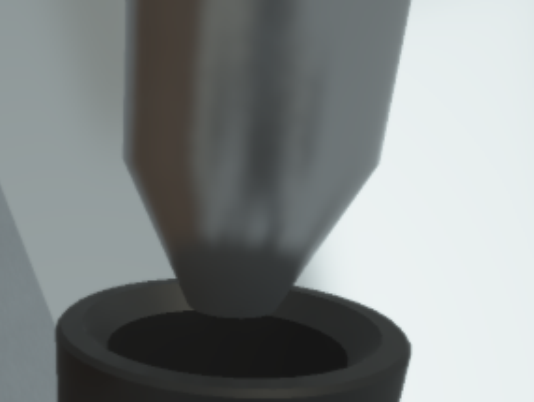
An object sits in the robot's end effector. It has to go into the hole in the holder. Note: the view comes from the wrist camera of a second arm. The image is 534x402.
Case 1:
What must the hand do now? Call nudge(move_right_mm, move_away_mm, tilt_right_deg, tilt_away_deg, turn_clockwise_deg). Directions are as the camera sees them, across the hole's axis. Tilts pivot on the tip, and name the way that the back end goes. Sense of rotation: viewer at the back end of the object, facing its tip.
nudge(-0.2, 0.0, 0, 0, 0)
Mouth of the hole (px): [226, 321]
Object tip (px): [231, 304]
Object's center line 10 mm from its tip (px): [247, 154]
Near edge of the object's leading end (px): [230, 318]
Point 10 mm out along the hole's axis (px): [241, 175]
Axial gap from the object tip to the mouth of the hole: 1 mm
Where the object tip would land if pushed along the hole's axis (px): [229, 321]
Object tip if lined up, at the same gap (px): [228, 304]
